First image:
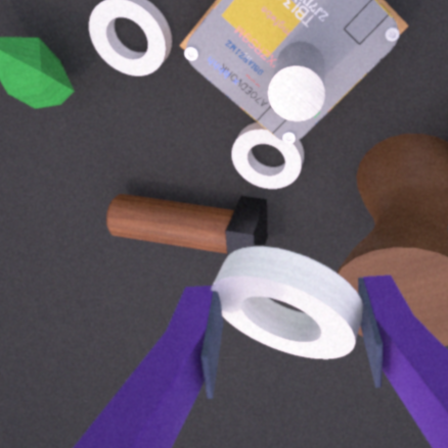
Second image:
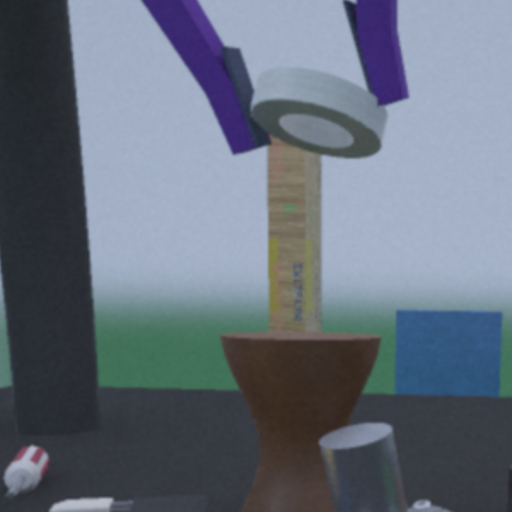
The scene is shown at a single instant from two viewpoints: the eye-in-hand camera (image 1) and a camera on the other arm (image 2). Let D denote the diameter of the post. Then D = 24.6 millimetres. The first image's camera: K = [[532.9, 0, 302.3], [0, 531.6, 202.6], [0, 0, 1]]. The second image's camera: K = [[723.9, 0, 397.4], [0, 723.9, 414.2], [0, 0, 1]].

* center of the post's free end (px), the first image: (296, 94)
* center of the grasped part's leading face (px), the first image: (292, 291)
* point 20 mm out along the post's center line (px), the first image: (294, 110)
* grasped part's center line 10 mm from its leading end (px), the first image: (281, 320)
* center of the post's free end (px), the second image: (355, 435)
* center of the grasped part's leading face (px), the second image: (316, 131)
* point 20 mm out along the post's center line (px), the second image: (343, 377)
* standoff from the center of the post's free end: 98 mm
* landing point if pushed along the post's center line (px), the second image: (371, 409)
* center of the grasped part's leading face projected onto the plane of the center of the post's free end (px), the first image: (303, 155)
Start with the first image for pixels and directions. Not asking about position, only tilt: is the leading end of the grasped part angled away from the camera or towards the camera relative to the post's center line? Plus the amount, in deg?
towards, 23 degrees
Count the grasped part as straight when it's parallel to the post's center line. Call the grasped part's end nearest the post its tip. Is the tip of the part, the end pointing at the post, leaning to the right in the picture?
Yes
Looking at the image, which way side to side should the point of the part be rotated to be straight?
Left
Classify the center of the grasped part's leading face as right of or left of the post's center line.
right
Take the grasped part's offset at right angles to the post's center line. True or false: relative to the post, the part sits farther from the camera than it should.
True
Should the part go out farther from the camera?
No
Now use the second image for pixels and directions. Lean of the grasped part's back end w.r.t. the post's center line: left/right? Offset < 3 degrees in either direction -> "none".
right
